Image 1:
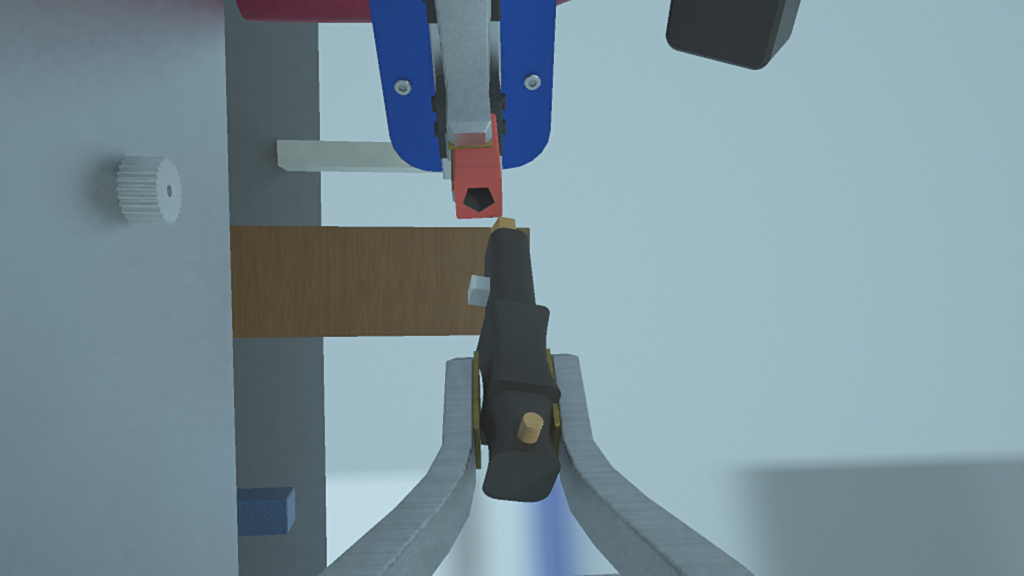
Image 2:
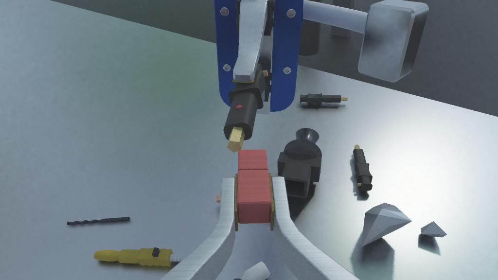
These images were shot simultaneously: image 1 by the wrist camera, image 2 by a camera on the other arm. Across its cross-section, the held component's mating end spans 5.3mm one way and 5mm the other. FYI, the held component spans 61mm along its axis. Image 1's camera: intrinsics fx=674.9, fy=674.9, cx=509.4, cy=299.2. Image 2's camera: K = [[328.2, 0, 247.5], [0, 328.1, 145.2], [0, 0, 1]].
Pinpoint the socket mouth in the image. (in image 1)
[478, 199]
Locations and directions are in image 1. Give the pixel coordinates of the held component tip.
[504, 226]
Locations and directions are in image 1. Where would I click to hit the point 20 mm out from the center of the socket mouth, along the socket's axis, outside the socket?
[482, 268]
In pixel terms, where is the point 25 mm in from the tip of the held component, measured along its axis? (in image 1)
[509, 304]
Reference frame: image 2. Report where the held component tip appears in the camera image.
[234, 146]
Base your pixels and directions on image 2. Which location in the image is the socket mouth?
[252, 160]
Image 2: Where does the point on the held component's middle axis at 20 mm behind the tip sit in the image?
[241, 116]
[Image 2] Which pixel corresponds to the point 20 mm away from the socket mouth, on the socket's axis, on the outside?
[250, 127]
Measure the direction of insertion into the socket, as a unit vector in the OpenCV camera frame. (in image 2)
[0.02, 0.61, -0.79]
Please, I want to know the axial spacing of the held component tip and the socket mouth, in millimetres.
1.4
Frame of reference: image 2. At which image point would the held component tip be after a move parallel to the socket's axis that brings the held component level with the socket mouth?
[234, 149]
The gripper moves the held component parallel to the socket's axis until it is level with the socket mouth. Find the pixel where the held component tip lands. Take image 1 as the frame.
[504, 222]
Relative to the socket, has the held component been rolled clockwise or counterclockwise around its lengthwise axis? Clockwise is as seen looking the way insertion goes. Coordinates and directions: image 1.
clockwise
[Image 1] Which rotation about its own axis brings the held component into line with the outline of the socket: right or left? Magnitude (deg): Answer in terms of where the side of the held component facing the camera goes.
13° left
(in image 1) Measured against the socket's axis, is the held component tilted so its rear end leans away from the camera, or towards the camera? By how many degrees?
8° towards
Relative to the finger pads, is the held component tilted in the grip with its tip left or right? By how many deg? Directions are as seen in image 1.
0°
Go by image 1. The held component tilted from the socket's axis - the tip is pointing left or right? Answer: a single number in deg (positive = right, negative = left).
1
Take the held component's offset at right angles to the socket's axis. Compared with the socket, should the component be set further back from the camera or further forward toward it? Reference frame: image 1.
Further forward
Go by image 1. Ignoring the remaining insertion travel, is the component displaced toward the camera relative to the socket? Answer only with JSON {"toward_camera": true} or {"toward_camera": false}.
{"toward_camera": false}
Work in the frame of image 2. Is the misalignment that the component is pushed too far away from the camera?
No
